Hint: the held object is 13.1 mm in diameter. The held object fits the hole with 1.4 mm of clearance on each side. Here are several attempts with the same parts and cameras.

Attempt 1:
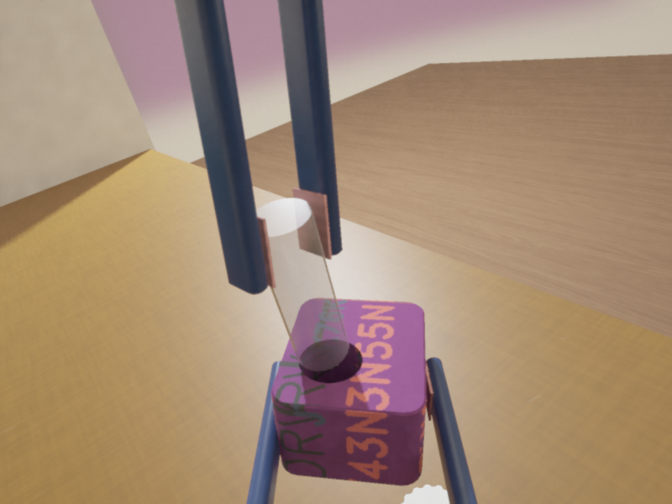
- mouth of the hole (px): (330, 360)
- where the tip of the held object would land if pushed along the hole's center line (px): (324, 358)
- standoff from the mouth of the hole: 0.23 cm

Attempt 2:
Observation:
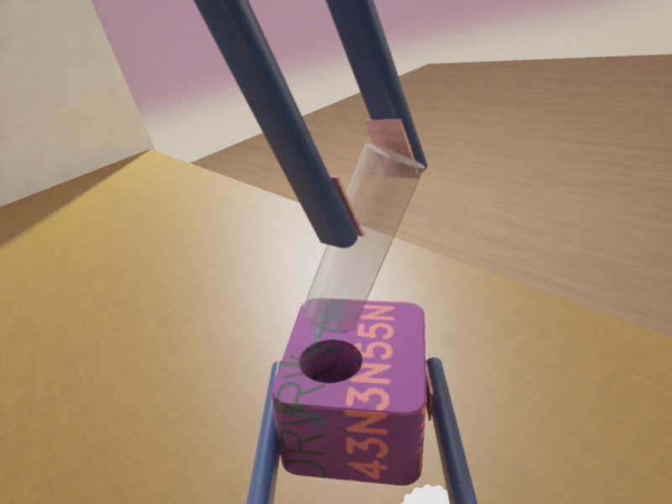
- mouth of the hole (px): (330, 360)
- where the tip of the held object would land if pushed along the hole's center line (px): (331, 359)
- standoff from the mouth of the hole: 1.28 cm

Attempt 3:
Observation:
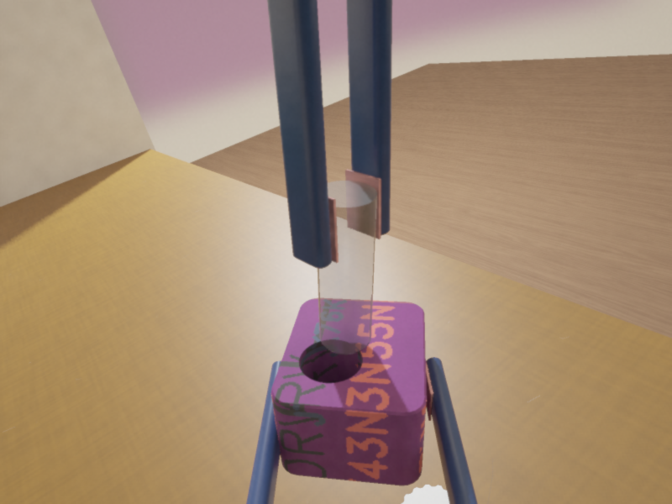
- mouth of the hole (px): (330, 360)
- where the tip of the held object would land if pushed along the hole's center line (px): (345, 345)
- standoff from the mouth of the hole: 0.23 cm

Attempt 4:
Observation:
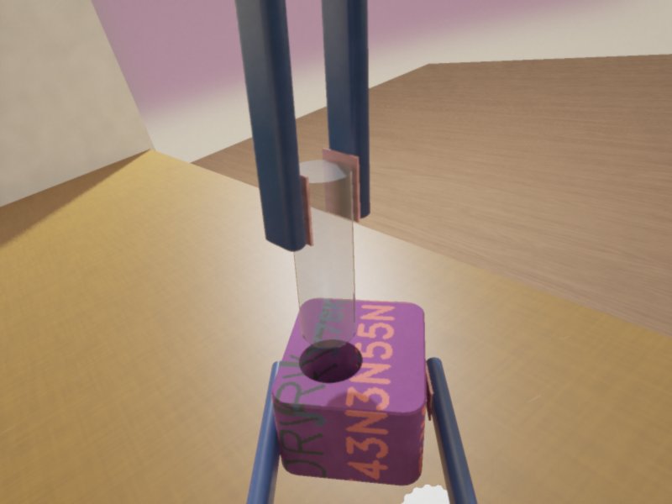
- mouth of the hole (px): (330, 360)
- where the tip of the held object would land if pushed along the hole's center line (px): (330, 360)
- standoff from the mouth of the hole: 0.86 cm

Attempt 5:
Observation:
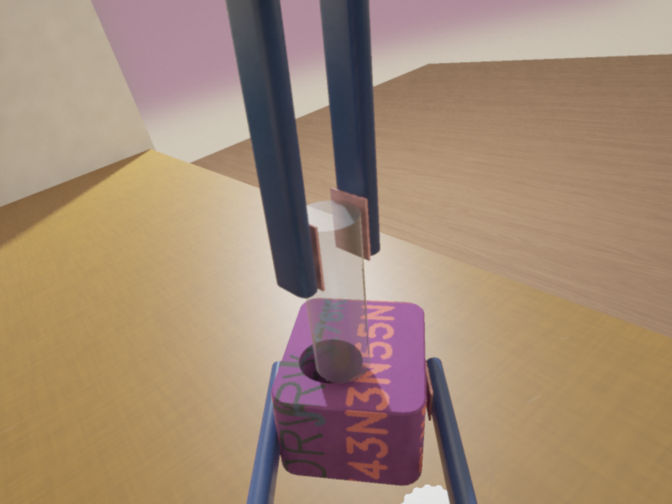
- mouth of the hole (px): (330, 360)
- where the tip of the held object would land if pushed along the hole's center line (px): (343, 368)
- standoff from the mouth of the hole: 0.12 cm

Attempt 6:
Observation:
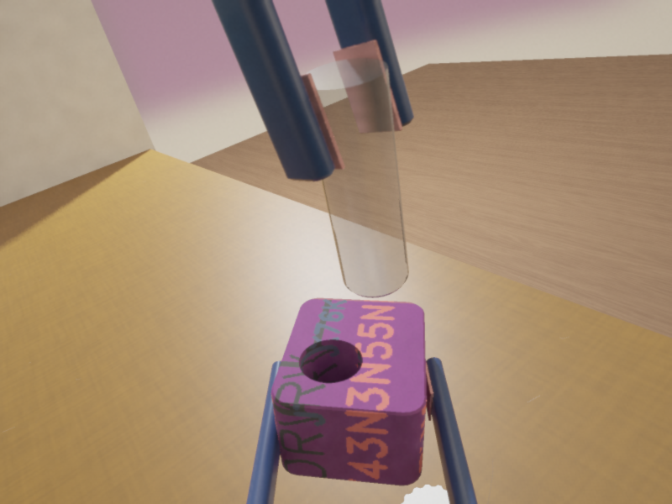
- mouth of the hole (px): (330, 360)
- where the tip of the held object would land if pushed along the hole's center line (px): (376, 388)
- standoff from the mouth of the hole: 3.01 cm

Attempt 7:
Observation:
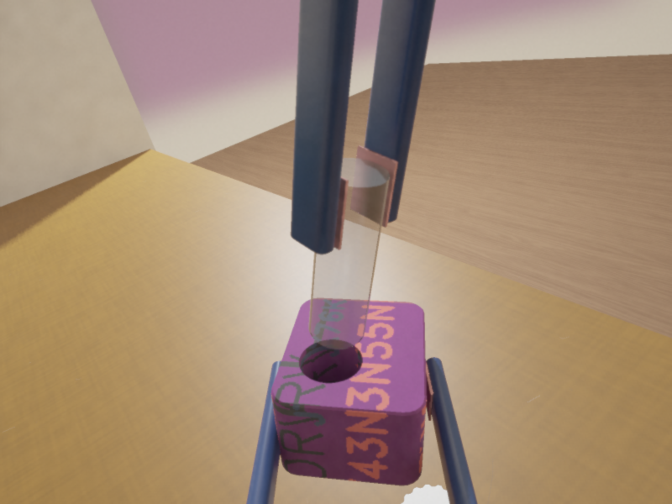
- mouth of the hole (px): (330, 360)
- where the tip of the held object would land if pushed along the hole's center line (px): (338, 364)
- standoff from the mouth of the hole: 1.03 cm

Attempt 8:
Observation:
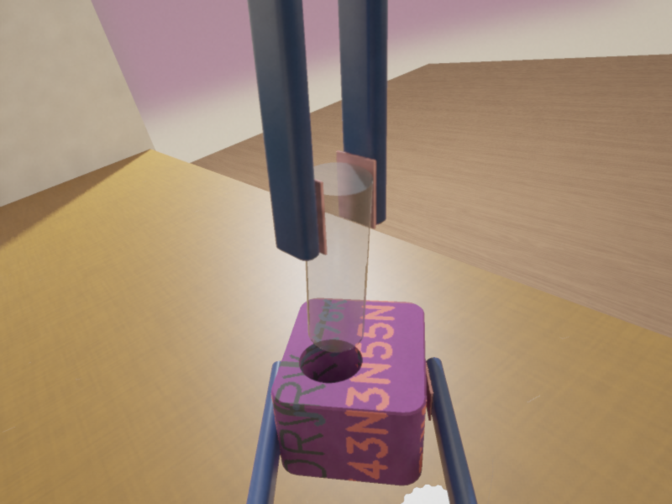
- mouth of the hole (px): (330, 360)
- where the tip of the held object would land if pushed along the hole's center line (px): (337, 365)
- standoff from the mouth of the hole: 0.98 cm
